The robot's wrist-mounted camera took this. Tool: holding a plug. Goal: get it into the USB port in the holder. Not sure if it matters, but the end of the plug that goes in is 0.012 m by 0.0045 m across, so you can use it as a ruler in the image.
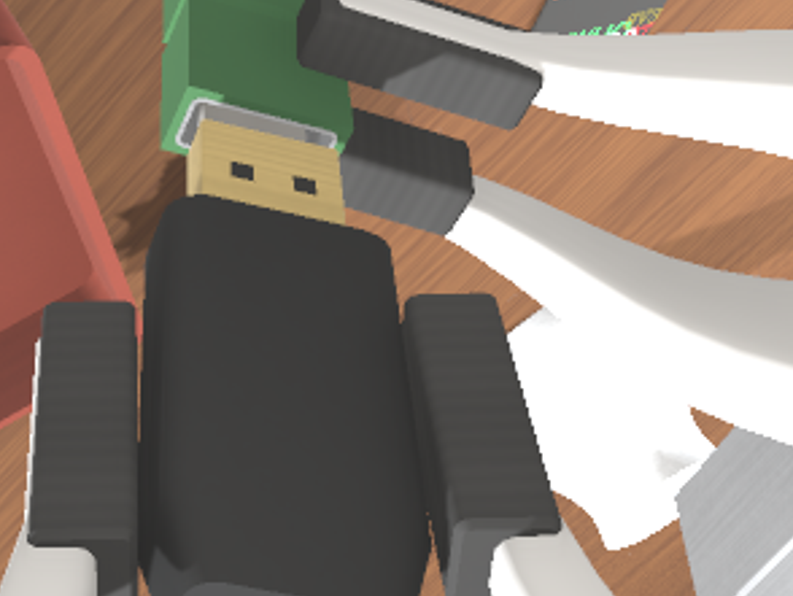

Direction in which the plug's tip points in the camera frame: [0.01, -0.60, 0.80]
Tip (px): [262, 151]
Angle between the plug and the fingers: 5.1°
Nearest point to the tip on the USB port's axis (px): [257, 165]
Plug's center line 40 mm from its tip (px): [283, 566]
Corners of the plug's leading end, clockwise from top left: [202, 116], [338, 148], [321, 186], [186, 155]
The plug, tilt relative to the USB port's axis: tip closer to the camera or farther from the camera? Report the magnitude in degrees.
Farther, 1.2°
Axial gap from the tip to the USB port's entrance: 3.3 mm
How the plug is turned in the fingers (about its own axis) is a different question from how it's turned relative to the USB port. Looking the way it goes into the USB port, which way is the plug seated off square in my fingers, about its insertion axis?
Clockwise
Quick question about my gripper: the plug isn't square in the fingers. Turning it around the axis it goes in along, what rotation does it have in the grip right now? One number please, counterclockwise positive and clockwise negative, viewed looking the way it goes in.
-16.5°
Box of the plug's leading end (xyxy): [186, 116, 338, 186]
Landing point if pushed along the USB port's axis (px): [261, 125]
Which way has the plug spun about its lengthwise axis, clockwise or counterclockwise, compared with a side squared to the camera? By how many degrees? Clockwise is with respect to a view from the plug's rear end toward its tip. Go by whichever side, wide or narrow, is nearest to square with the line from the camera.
Clockwise, 20.4°
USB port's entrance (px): [256, 139]
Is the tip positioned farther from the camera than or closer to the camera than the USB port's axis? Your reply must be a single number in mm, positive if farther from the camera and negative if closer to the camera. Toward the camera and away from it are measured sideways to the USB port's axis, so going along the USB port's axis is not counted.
-1.5
